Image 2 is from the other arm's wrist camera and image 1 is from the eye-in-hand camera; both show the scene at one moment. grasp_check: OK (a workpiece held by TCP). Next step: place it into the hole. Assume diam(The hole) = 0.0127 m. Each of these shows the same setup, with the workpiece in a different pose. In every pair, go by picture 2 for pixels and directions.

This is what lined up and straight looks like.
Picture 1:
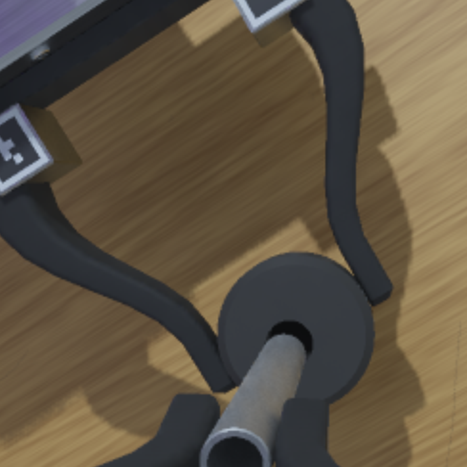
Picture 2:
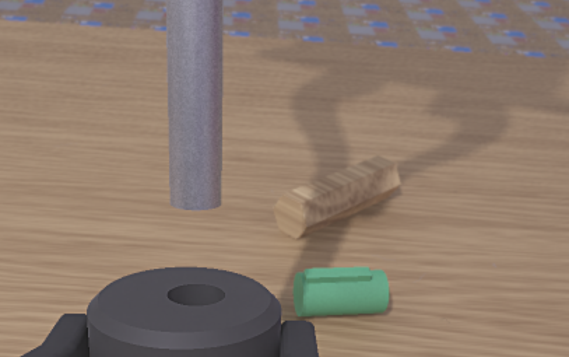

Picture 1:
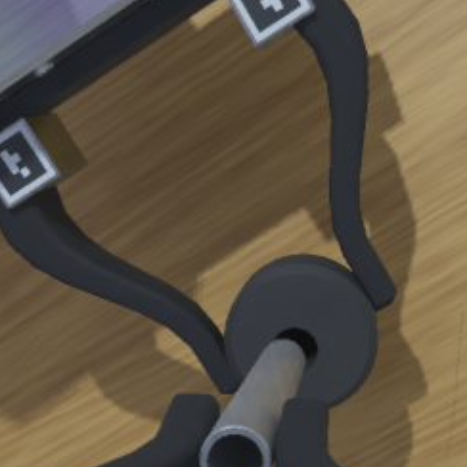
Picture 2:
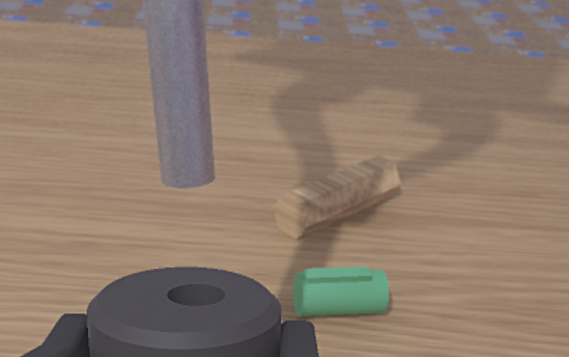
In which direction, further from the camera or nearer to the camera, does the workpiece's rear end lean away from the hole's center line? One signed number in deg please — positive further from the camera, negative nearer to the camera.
-5

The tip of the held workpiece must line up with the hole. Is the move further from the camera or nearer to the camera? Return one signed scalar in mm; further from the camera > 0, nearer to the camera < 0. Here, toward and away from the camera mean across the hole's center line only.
4.0
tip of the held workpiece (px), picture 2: (188, 179)
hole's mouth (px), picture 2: (196, 294)
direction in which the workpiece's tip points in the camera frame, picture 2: [0.05, 0.87, 0.49]
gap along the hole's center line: 26.3 mm

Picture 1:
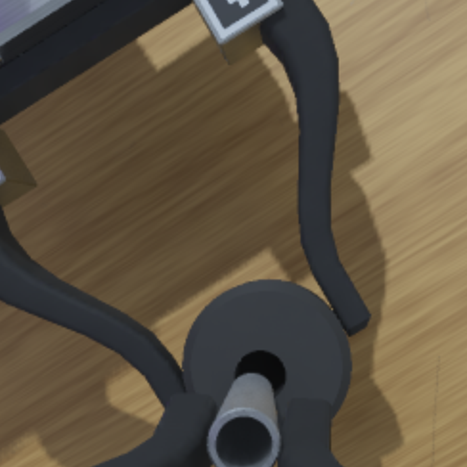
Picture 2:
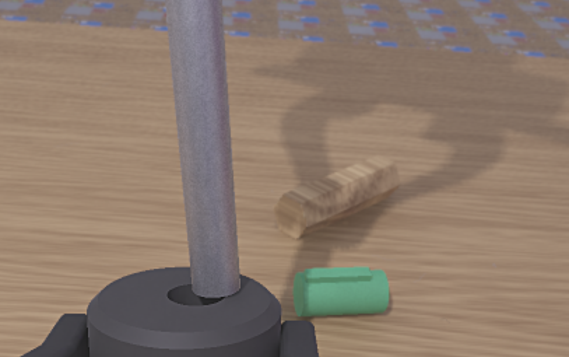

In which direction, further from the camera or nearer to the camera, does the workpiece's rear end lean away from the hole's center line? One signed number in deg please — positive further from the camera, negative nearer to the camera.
-2

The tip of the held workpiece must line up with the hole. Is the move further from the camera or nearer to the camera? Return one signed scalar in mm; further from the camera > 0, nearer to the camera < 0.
-2.5
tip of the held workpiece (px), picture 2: (216, 287)
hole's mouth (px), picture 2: (196, 294)
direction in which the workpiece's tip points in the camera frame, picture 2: [0.06, 0.90, 0.43]
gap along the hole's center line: 0.6 mm
